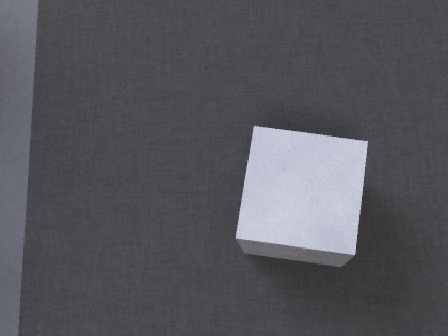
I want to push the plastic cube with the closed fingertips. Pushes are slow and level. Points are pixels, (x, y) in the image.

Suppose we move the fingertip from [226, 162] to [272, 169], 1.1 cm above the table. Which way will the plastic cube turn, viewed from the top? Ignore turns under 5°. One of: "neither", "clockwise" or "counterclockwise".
clockwise

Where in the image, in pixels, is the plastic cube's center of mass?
[300, 202]

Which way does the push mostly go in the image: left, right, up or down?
right
